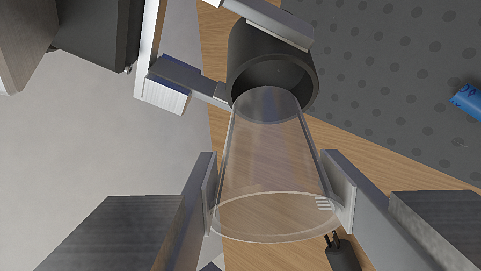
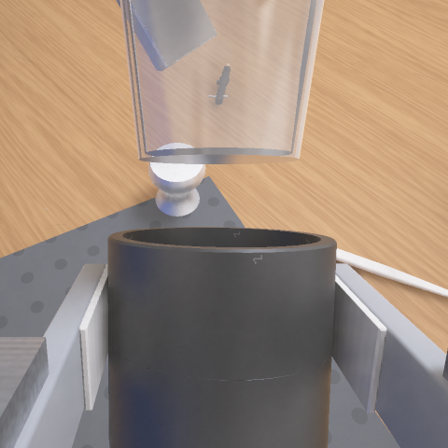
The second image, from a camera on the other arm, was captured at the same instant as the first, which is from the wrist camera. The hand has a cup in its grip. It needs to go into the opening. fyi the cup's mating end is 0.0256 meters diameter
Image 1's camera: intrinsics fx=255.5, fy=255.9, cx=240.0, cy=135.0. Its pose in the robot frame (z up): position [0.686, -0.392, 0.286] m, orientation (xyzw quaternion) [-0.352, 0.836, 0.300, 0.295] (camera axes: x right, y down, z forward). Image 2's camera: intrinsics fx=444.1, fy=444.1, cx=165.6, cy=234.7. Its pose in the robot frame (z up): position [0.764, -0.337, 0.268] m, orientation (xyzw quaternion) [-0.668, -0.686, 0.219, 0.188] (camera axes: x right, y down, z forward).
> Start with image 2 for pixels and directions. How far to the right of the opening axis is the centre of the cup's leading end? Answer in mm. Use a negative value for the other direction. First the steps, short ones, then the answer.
Tip at (217, 160), opening at (219, 235)
Gap along the axis ≈ 12.7 mm
Pushed straight in, it lands at (215, 237)
Its miss has a component of 3.3 px to the left
Scale that way ≈ 5.92 px/mm
Offset = 3.3 / 5.92 = 0.6 mm
So: -0.6
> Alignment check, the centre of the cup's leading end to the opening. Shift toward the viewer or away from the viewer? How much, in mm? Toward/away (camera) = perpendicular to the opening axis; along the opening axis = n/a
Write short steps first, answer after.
Image 2: tip at (217, 160), opening at (219, 235)
Image 1: tip at (265, 112), opening at (271, 94)
Let g be the gap along the axis, d the offset away from image 2's camera, and s the offset to the right in image 2
s ≈ -0.5 mm
In image 2 it looks 12.2 mm out along the axis: 1.0 g + 0.1 d = 12.2
In image 1 it looks -3.2 mm across the axis (right is positive): 0.78 d - 0.62 s = -3.2
Solving: g = 12.6 mm, d = -4.5 mm
So: 4.5 mm away
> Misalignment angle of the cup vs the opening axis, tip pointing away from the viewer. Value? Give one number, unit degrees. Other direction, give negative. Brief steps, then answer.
If it were straight, the cup would be seen about 94° from end-on
It's seen about 93° from end-on
Its rear end leans 94 - 93 = 1° toward the viewer, so its tip points away from the viewer
So: 1
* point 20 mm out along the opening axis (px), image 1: (276, 131)
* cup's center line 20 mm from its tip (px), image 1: (268, 156)
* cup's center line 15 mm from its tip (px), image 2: (218, 64)
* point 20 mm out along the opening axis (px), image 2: (221, 118)
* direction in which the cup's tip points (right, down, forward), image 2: [-0.01, 0.99, 0.11]
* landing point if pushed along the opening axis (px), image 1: (263, 89)
